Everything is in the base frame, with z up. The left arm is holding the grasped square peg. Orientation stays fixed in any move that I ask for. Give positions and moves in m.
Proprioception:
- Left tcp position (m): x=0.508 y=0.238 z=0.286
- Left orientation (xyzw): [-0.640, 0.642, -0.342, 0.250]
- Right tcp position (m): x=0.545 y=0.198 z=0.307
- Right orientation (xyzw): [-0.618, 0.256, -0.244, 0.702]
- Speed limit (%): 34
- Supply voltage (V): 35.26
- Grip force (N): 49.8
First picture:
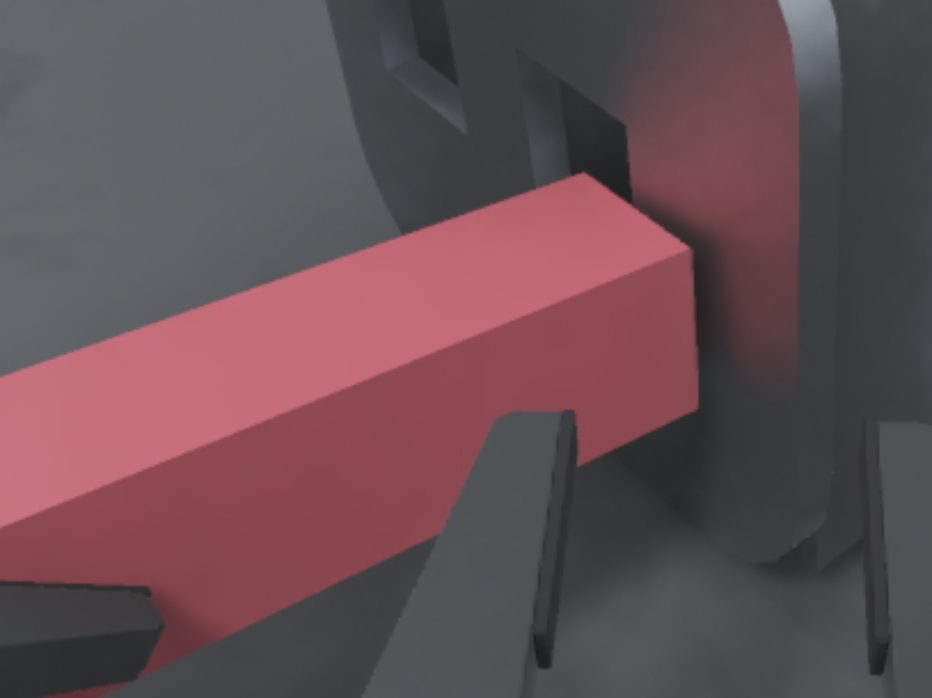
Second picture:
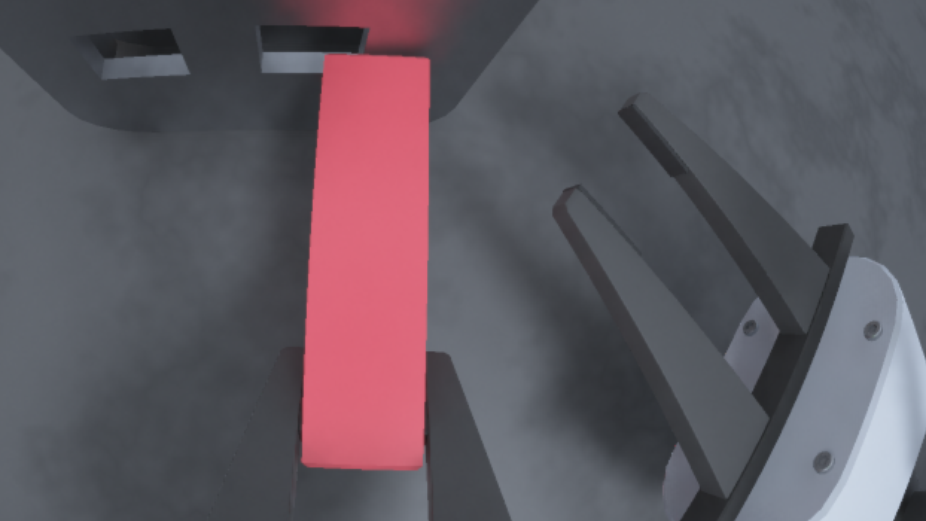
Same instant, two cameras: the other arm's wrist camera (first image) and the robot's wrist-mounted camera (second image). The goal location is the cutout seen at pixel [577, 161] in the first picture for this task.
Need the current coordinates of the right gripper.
x=0.545 y=0.198 z=0.307
